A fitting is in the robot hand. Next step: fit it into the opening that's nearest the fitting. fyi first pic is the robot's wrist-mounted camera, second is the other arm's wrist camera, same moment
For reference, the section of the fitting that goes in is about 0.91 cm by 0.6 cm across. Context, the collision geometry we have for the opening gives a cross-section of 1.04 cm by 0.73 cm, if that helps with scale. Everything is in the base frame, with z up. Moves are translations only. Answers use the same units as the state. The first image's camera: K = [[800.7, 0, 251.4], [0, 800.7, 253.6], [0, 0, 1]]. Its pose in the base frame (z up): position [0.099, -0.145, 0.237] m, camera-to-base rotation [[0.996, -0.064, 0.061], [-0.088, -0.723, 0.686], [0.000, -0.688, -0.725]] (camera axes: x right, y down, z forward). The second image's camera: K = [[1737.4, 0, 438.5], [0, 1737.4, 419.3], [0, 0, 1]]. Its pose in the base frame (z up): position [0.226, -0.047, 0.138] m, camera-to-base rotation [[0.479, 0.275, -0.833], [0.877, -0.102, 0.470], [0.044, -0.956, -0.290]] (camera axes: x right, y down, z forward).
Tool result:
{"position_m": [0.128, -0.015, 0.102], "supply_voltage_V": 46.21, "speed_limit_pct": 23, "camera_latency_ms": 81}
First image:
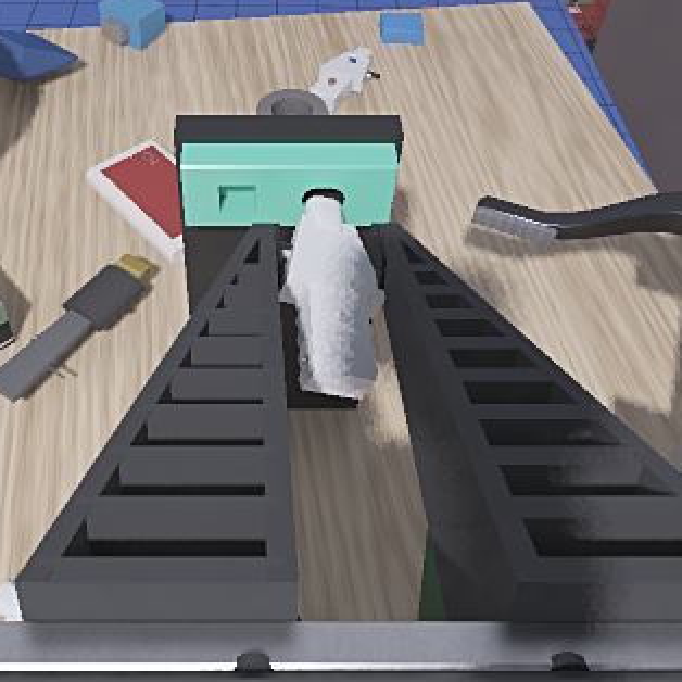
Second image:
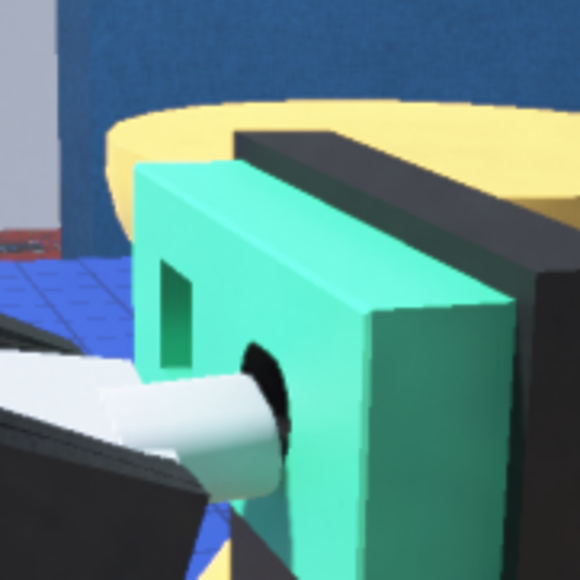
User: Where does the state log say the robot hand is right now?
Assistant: [0.128, -0.015, 0.102]
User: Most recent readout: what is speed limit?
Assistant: 23%
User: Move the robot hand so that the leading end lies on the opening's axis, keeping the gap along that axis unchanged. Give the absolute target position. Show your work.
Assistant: Now at [0.128, -0.015, 0.102]
Move by [0.000, 0.000, 0.002]
x: 0.128 + 0.000 = 0.128
y: -0.015 + 0.000 = -0.015
z: 0.102 + 0.002 = 0.104
=> [0.128, -0.015, 0.104]
